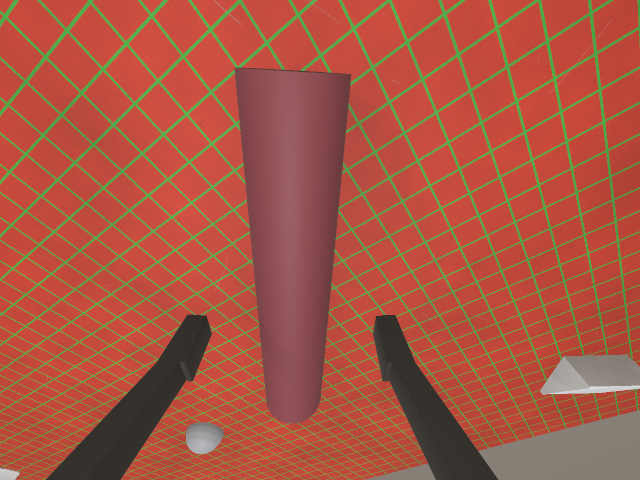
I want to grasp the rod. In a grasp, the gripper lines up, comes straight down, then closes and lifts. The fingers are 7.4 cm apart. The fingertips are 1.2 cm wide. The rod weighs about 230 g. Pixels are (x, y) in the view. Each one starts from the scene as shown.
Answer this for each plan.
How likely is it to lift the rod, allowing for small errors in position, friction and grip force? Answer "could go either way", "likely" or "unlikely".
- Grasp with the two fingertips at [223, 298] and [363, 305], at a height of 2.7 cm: could go either way
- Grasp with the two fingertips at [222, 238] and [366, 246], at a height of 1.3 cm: likely
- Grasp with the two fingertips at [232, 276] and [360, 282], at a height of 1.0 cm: likely
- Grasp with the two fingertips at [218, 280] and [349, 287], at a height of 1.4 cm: likely
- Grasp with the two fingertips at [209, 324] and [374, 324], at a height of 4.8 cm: unlikely
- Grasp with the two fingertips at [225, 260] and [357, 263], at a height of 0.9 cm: likely
